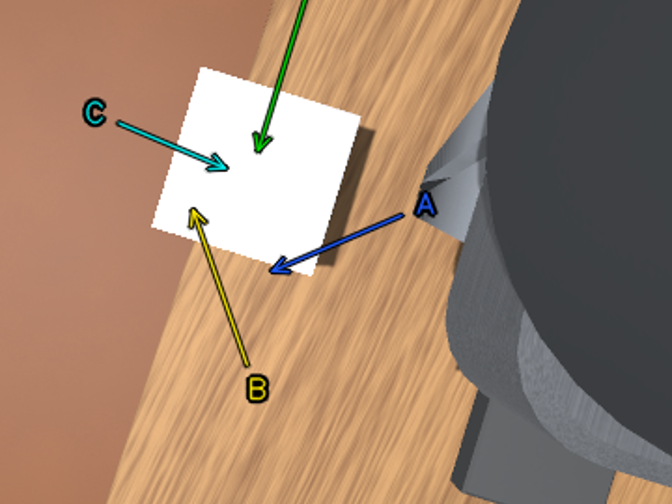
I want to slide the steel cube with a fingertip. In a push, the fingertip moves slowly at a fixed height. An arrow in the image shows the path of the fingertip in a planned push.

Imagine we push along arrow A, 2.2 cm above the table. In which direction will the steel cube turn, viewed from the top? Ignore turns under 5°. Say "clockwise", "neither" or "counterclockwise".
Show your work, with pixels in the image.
The push goes from (401, 215) to (272, 271).
In the image, it goes mostly left.
The center of mass is at (252, 176).
The push's line passes below the center of mass.
Pushing left, below the center of mass, turns it clockwise.
Answer: clockwise
